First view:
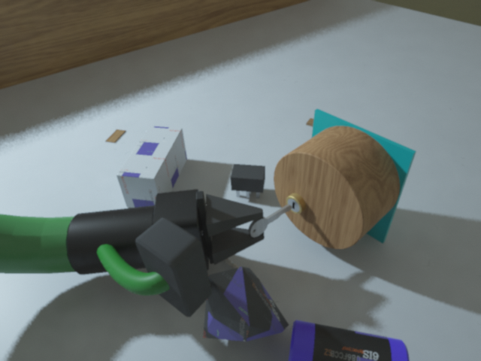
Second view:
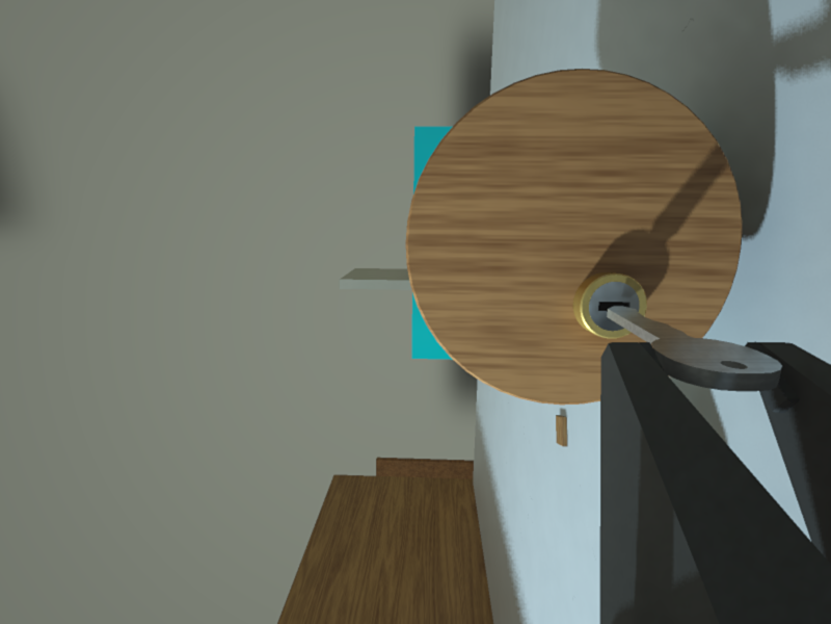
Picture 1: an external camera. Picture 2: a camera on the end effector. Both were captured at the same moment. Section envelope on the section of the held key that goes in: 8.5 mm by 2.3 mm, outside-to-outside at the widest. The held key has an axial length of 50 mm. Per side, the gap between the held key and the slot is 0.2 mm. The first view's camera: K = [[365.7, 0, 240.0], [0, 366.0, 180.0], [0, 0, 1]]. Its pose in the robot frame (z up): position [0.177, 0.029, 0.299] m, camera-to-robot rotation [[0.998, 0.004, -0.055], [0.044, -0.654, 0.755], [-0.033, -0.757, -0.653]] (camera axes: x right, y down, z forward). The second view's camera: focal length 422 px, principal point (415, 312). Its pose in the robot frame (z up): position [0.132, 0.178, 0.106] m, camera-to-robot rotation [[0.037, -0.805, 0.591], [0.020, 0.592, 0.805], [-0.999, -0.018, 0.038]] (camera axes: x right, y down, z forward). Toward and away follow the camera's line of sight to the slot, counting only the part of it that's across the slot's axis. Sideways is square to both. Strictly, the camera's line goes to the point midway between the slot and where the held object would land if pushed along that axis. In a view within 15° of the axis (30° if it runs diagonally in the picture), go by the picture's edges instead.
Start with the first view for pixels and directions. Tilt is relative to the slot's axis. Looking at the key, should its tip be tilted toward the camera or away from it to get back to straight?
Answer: away

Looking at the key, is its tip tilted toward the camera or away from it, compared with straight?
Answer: toward

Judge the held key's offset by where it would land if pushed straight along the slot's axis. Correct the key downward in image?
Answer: Yes

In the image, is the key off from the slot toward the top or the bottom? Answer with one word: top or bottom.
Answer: top

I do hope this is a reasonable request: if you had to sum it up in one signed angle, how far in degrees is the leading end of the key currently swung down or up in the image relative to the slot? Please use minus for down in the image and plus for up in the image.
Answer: -5°
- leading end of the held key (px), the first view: (291, 206)
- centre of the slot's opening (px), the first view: (293, 205)
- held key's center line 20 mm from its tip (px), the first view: (275, 216)
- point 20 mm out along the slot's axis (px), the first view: (279, 216)
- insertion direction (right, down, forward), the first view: [0.73, -0.47, 0.50]
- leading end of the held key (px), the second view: (617, 310)
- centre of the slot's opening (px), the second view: (614, 306)
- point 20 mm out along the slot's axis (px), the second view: (648, 316)
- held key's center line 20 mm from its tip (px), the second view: (655, 331)
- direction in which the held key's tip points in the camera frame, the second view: [0.01, -0.25, 0.97]
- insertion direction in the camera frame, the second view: [0.04, -0.14, 0.99]
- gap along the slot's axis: 2.6 mm
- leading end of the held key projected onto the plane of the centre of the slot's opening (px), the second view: (613, 309)
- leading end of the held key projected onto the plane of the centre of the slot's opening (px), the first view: (292, 205)

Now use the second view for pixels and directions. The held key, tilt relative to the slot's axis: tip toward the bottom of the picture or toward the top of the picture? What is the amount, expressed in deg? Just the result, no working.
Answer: 6 deg up

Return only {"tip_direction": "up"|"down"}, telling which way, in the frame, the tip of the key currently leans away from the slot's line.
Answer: {"tip_direction": "up"}

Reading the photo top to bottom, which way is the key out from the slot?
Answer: Toward the bottom

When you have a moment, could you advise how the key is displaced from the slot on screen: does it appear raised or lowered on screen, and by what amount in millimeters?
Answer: Lowered, 0.7 mm
